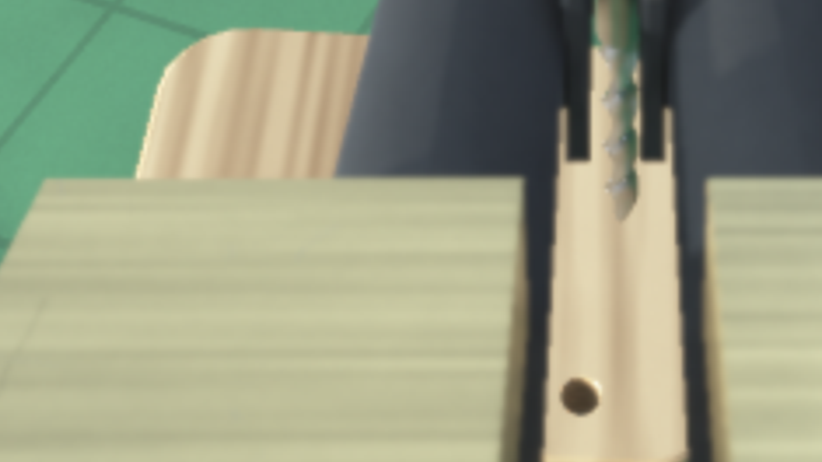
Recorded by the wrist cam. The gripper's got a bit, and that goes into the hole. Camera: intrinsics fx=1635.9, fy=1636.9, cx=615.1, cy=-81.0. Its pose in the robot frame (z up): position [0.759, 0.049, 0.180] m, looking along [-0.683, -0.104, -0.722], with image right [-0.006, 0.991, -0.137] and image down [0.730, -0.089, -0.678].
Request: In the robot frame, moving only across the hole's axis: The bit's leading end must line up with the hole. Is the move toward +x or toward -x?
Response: +x

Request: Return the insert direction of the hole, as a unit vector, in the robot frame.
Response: [0.00, -0.22, -0.98]

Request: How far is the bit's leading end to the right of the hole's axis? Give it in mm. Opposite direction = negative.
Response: 1.3

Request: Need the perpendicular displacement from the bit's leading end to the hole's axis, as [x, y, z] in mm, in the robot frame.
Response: [15.6, -3.1, 0.7]

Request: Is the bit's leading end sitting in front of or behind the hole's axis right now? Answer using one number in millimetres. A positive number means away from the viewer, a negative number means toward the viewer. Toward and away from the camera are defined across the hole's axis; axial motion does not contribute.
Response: 15.9

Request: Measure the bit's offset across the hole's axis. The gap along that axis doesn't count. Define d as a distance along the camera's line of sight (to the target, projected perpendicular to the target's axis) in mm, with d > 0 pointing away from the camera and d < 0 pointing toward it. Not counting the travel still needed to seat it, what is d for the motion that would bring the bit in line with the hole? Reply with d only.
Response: -15.9

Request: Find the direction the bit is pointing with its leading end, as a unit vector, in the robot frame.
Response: [-0.13, -0.12, -0.98]

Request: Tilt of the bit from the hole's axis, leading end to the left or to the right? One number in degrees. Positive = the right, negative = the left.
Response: 4

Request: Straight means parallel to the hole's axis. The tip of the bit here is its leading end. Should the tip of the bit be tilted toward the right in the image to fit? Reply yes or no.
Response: no

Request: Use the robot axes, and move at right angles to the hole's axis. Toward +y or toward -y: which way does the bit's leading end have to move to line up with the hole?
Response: -y

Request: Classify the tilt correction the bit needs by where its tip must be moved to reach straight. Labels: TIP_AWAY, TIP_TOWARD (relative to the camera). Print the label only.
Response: TIP_TOWARD

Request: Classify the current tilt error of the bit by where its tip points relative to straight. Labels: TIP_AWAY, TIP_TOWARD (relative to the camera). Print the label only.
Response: TIP_AWAY
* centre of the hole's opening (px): (581, 396)
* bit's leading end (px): (621, 206)
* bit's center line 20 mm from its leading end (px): (619, 115)
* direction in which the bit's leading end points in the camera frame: [0.01, 0.58, 0.82]
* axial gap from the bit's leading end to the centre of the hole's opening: 12.1 mm
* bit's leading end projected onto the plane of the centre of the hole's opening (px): (612, 266)
